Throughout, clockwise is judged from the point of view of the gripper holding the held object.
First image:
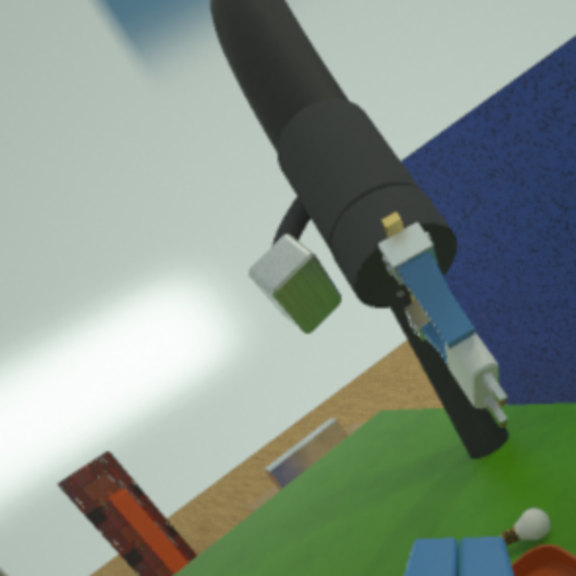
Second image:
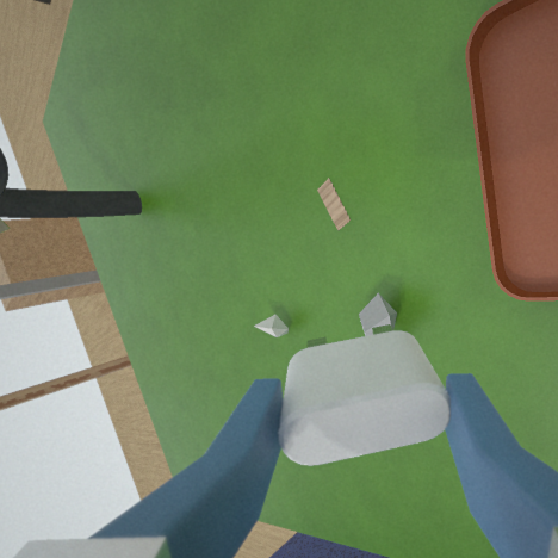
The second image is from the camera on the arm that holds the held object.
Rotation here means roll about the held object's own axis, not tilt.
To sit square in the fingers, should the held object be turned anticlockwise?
No
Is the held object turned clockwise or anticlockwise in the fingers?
Anticlockwise
